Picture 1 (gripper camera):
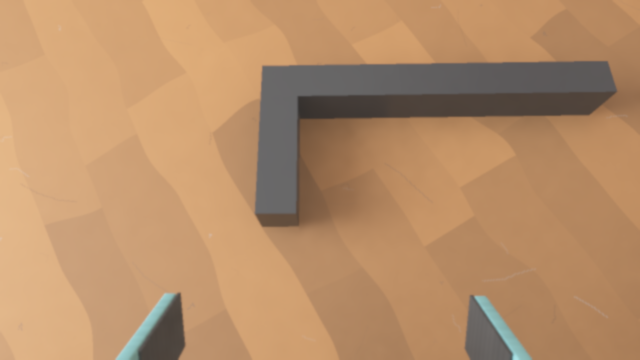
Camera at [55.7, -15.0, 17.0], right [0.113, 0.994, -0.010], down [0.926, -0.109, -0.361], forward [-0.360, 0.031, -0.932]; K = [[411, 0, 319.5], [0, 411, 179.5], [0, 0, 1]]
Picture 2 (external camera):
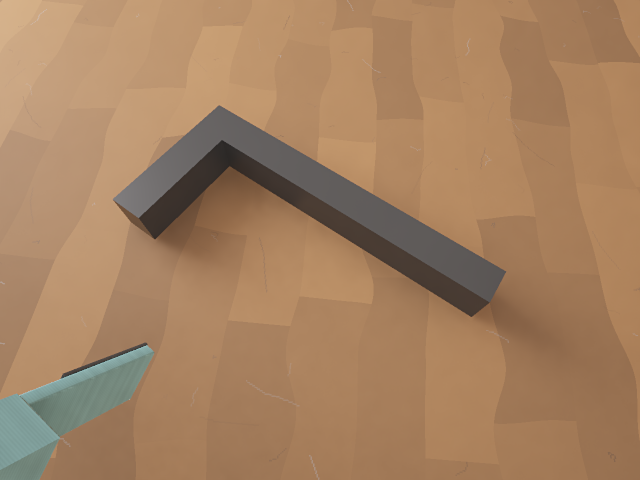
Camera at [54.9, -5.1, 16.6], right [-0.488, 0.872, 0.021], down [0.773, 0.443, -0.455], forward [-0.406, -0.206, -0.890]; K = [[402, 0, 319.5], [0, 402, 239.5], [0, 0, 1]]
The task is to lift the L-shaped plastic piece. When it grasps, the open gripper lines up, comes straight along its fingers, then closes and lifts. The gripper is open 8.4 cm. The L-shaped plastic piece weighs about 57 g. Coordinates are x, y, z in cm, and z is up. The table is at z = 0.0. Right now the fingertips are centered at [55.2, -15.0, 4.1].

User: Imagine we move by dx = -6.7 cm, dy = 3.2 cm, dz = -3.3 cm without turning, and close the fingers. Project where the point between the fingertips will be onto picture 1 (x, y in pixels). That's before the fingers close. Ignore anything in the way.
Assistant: [379, 151]

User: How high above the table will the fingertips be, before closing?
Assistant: 0.9 cm

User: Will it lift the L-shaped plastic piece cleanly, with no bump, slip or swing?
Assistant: No

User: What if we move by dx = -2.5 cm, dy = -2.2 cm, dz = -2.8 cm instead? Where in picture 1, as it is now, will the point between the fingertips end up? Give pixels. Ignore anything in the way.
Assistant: [259, 262]

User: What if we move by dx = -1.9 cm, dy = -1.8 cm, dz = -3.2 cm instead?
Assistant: [271, 279]

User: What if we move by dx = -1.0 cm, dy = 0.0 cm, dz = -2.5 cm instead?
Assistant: [321, 295]

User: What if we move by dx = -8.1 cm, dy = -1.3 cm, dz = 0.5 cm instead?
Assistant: [262, 86]
